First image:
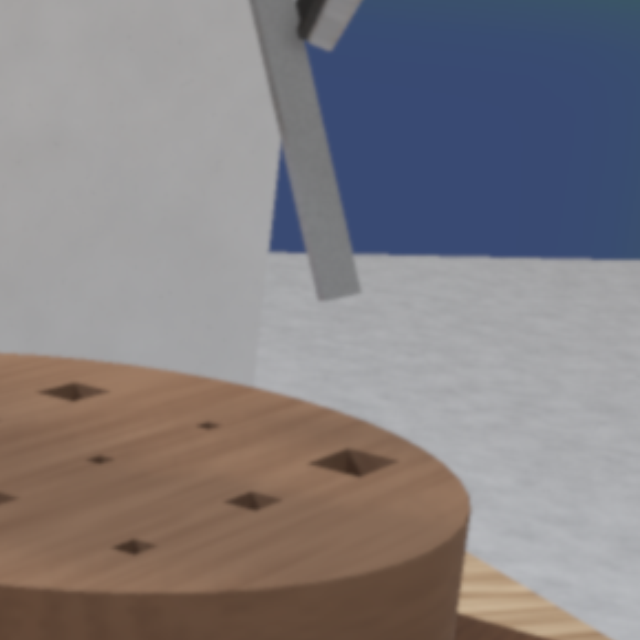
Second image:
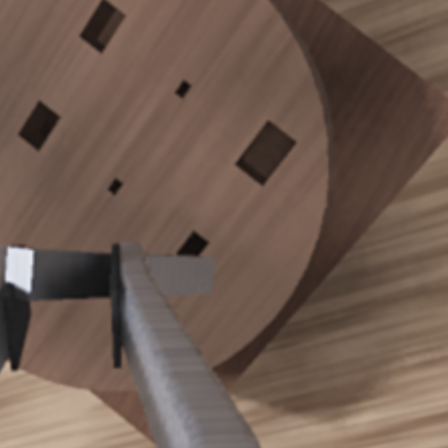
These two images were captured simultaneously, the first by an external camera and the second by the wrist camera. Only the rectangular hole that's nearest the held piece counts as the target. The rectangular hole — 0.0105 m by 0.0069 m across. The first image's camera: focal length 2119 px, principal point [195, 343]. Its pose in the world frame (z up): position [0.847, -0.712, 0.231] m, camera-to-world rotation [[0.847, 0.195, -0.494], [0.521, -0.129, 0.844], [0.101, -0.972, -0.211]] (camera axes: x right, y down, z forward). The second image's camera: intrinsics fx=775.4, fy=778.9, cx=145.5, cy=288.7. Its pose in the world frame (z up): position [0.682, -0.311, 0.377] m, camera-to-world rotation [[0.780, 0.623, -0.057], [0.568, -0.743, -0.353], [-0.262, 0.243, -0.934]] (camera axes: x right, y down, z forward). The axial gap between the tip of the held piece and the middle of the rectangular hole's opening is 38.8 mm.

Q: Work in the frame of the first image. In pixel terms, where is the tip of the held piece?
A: [339, 297]

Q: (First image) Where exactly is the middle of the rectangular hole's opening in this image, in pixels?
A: [253, 501]

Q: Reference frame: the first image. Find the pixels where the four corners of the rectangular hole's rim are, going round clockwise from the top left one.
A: [222, 502], [251, 491], [284, 499], [255, 511]

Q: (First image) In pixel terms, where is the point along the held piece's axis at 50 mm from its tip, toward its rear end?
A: [276, 23]

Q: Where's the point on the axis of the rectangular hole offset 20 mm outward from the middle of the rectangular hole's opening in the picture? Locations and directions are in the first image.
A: [265, 394]

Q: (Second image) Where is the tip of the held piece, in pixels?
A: [203, 274]

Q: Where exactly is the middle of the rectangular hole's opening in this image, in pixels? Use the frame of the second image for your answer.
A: [192, 248]

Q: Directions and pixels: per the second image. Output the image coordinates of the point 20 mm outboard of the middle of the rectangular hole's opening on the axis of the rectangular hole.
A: [179, 260]

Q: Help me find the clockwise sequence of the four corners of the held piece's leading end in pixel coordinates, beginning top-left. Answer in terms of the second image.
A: [195, 256], [215, 258], [212, 293], [191, 291]

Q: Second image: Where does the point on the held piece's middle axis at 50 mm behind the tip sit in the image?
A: [101, 274]

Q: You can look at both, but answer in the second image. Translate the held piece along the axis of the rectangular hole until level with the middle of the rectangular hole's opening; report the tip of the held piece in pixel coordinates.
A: [225, 248]

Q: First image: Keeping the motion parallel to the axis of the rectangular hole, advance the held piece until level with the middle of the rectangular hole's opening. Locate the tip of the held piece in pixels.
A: [314, 504]

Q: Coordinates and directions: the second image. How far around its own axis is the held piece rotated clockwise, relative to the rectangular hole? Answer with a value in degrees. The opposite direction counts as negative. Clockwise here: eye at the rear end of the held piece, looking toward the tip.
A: -36

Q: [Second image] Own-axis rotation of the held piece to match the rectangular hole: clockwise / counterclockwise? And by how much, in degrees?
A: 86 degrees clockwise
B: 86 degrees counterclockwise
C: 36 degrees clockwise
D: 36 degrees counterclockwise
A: C

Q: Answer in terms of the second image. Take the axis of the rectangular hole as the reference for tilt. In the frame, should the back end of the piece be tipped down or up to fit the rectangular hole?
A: down

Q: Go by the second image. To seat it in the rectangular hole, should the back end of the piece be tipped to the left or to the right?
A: right

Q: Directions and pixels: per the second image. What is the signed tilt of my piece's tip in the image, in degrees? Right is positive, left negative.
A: 18°
